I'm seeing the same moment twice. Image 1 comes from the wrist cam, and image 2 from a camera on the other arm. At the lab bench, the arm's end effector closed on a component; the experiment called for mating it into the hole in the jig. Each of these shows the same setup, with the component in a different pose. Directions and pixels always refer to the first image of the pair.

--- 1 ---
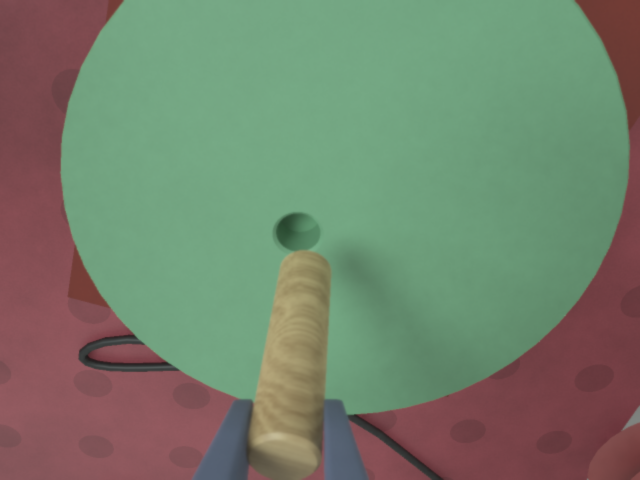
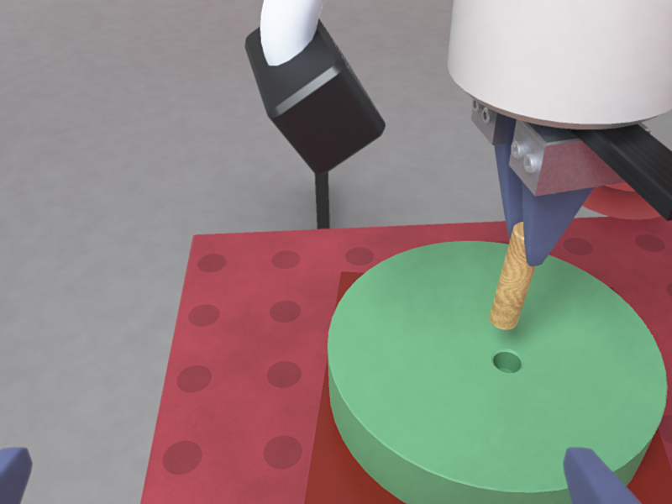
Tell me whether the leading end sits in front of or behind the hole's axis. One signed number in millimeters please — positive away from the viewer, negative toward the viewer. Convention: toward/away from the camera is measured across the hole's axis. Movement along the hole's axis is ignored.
-4.3

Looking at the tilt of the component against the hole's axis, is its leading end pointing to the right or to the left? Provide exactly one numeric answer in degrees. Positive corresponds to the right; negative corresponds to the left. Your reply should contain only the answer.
3

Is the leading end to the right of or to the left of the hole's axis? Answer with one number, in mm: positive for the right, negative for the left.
2.2

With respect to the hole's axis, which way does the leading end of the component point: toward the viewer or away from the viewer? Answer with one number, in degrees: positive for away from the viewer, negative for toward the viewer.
-2

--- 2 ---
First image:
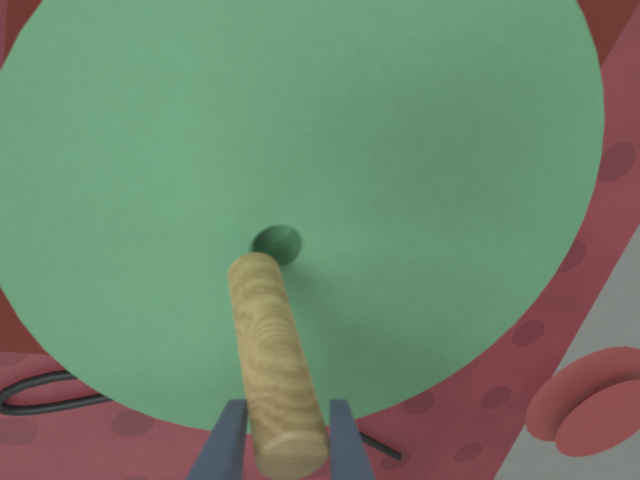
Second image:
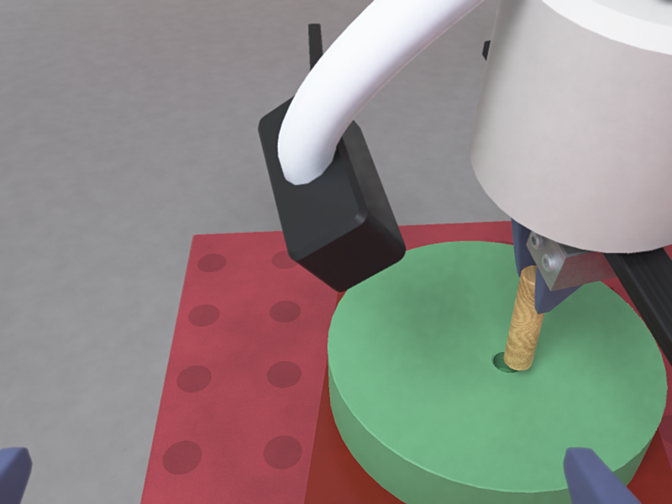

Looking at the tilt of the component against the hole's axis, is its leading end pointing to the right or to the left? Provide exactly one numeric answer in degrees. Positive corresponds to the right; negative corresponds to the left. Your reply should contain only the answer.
0

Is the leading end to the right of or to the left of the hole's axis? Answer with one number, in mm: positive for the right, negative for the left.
-6.4

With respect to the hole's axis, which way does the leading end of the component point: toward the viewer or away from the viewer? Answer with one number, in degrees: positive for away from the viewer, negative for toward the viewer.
1

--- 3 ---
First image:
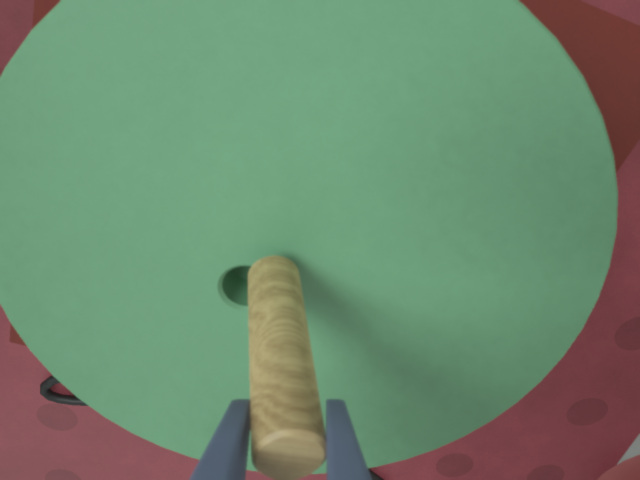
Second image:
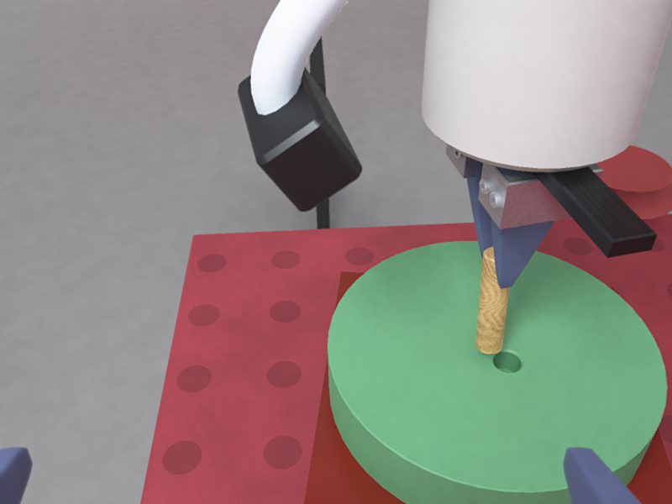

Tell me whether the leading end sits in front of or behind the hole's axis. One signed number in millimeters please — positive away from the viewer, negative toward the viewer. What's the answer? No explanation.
-6.9

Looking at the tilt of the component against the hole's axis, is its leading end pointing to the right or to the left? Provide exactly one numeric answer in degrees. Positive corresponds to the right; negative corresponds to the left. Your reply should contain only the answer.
-7

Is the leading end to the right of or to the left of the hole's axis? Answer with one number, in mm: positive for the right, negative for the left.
5.3
